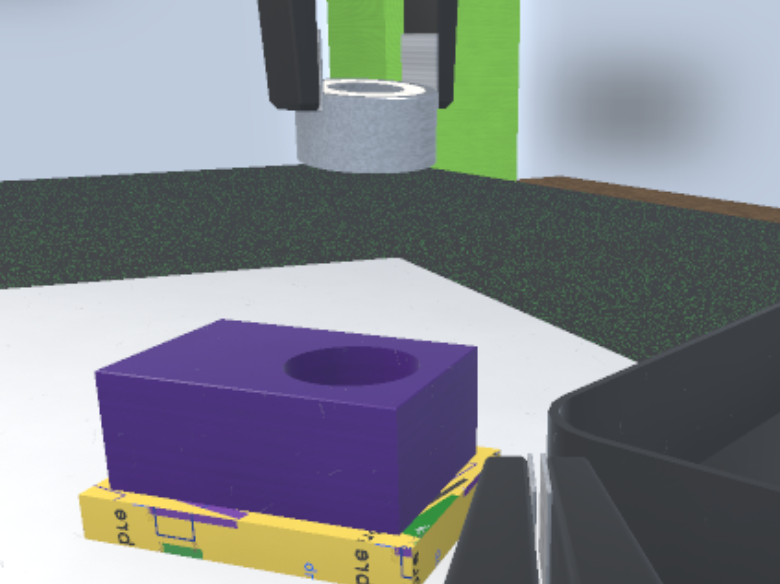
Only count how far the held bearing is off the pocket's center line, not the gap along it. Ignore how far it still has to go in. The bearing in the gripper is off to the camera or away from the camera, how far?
Away from the camera, 11 mm.
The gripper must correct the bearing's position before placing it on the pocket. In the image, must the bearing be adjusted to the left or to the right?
To the left
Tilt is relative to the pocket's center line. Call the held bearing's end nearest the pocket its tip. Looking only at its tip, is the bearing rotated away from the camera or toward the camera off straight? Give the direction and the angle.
Away from the camera, 6°
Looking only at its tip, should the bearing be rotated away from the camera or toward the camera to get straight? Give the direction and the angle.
Toward the camera, 6°
